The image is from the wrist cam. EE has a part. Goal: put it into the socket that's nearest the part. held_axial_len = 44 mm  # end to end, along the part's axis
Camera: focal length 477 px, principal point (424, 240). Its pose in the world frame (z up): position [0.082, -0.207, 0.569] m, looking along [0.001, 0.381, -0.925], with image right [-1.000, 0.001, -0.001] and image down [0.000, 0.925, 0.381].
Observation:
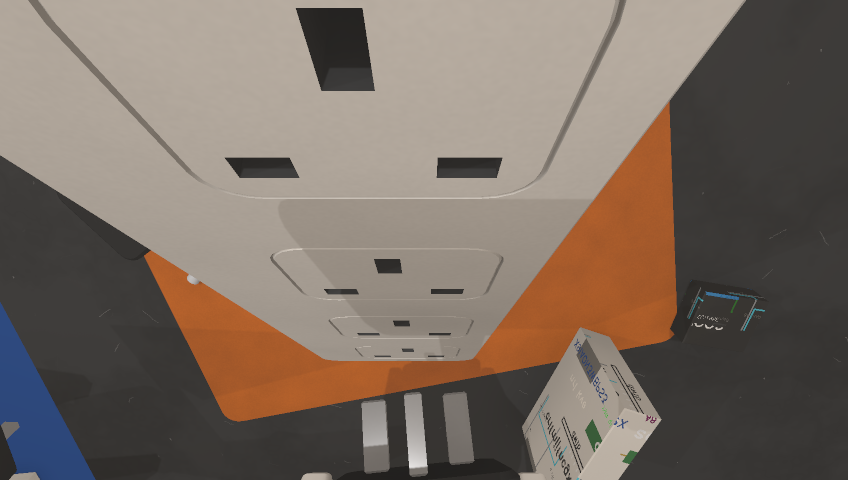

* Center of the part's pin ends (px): (413, 394)
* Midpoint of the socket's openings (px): (402, 328)
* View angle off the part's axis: 87 deg
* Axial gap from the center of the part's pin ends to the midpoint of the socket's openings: 19 mm
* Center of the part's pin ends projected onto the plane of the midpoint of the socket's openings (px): (413, 320)
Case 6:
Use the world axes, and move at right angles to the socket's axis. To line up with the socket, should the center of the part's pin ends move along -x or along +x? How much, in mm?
+x, 3 mm
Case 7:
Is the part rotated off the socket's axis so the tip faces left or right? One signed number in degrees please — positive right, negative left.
-5
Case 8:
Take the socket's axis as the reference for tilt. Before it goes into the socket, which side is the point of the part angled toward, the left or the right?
It's angled toward the left.
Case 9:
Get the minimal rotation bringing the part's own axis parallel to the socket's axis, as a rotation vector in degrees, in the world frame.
[0, 4, -4]
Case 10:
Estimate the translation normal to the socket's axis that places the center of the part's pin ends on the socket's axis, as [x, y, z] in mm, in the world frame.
[3.4, 7.8, -8.3]
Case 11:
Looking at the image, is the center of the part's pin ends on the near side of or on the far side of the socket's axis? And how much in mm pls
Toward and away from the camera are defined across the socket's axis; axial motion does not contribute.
Near side, 12 mm
